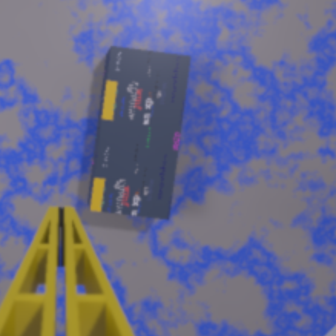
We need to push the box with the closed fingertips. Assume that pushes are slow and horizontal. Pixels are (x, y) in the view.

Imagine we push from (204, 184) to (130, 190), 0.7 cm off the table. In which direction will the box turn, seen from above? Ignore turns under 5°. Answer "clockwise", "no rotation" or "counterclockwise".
clockwise
